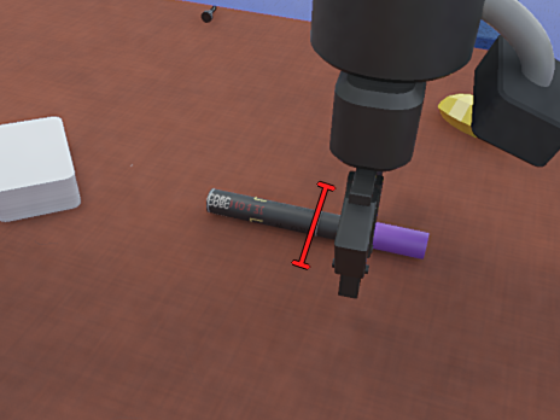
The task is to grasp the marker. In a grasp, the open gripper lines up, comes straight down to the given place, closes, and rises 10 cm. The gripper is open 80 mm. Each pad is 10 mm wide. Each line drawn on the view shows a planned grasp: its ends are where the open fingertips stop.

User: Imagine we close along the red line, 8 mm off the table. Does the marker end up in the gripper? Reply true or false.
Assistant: true
